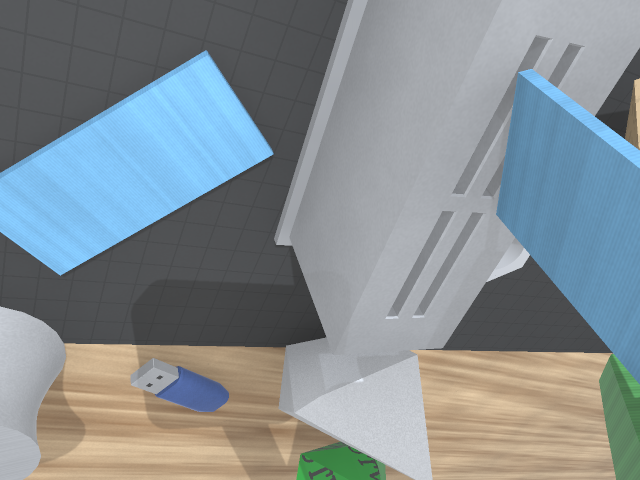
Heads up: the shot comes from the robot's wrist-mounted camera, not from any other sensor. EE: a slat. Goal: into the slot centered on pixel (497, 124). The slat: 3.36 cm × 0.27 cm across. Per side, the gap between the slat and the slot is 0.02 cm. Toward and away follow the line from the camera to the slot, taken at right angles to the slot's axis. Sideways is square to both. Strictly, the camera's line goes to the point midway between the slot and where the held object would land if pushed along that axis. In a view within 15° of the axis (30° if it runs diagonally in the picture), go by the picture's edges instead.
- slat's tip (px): (511,148)
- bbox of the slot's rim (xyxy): [452, 37, 550, 195]
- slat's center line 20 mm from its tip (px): (573,209)
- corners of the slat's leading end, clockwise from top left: (517,71), (531,68), (506,210), (495,213)
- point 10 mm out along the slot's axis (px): (525,153)
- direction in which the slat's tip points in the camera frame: [-0.30, -0.64, 0.71]
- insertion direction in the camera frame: [-0.29, -0.66, 0.69]
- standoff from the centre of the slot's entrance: 1.7 mm
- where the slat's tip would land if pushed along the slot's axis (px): (506,143)
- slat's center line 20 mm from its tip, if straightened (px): (572,212)

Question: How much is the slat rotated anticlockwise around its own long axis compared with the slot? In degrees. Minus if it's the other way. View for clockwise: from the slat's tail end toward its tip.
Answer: 23

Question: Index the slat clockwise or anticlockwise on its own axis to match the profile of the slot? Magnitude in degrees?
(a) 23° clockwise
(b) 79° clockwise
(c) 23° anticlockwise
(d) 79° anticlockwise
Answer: a

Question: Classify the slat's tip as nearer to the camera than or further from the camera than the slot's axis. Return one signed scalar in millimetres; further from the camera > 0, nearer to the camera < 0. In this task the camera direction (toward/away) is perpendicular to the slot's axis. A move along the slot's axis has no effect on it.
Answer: 6.0

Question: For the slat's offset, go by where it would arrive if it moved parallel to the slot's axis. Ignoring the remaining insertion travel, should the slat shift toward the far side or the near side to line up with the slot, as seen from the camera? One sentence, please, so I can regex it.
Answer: It should shift toward the near side.

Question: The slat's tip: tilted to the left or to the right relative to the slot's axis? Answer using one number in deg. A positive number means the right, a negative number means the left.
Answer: -1
